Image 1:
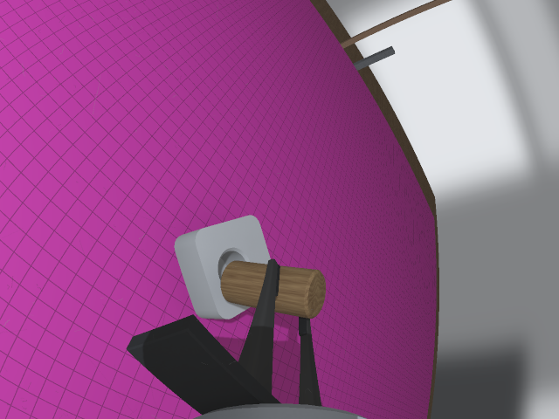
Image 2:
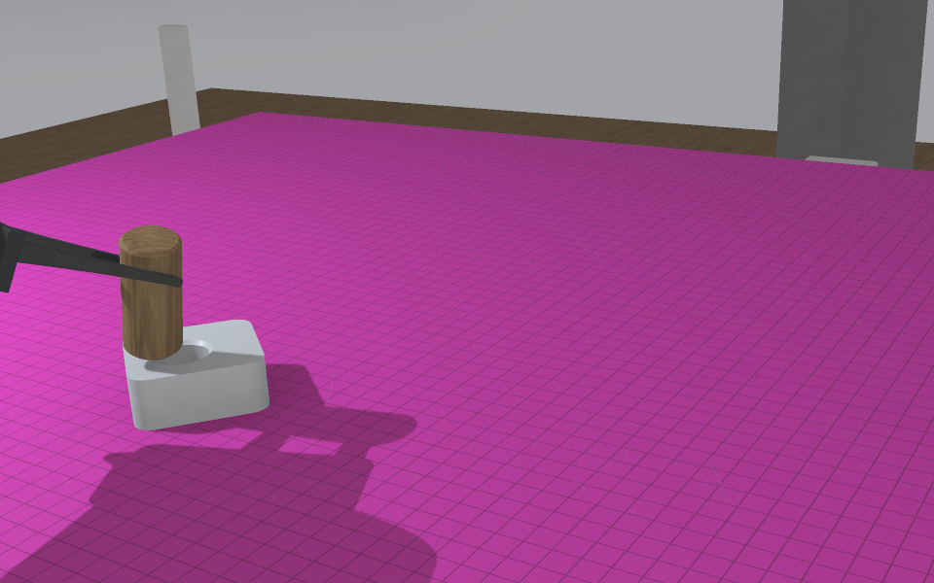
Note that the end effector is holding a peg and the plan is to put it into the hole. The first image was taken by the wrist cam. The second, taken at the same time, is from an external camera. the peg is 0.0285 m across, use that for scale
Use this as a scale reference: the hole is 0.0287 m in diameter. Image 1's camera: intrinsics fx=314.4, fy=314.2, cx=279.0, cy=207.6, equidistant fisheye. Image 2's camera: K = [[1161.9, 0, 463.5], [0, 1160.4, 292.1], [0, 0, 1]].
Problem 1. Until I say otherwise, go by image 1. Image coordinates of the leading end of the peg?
(233, 281)

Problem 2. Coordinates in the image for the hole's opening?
(235, 270)

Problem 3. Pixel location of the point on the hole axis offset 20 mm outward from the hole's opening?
(255, 267)

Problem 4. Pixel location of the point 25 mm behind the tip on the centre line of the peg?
(264, 286)

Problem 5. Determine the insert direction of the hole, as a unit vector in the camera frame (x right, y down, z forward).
[-0.76, 0.23, 0.60]

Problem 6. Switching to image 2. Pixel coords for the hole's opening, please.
(179, 352)

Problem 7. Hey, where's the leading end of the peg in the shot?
(153, 344)

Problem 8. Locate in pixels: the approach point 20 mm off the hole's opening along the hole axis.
(174, 314)

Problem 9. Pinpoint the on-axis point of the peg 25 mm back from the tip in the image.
(152, 302)

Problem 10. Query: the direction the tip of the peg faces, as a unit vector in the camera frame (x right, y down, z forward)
[-0.12, 0.84, 0.53]

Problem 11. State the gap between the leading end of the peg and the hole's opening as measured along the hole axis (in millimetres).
7.7 mm

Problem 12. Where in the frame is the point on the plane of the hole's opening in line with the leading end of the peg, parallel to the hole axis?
(155, 359)

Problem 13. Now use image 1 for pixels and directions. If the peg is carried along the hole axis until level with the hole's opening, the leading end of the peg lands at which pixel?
(225, 282)

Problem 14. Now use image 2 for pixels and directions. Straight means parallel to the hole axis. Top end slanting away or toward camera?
toward

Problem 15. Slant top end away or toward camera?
away

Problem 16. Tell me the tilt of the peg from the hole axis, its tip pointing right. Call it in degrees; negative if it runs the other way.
-6

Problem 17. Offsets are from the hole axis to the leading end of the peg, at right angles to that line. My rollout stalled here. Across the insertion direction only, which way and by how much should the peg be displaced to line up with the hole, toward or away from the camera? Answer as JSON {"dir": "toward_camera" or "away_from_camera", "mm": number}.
{"dir": "away_from_camera", "mm": 4.8}

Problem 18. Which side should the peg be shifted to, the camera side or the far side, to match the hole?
The far side, 4.8 mm.

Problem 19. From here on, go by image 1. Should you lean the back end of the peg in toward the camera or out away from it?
toward

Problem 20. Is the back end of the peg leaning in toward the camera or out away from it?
away
